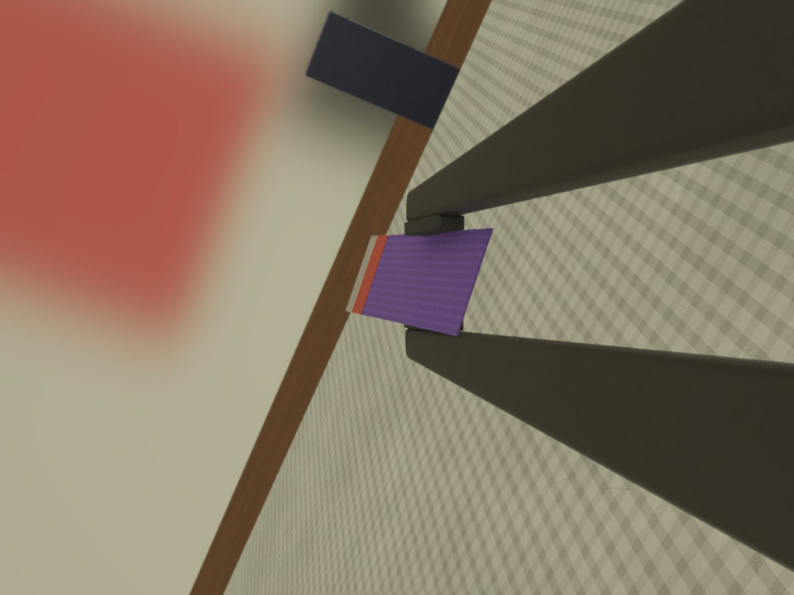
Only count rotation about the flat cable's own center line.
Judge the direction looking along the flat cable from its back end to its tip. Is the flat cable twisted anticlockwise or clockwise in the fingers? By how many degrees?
Clockwise, 19 degrees
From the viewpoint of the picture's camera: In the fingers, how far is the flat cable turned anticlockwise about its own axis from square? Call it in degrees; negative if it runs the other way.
-19
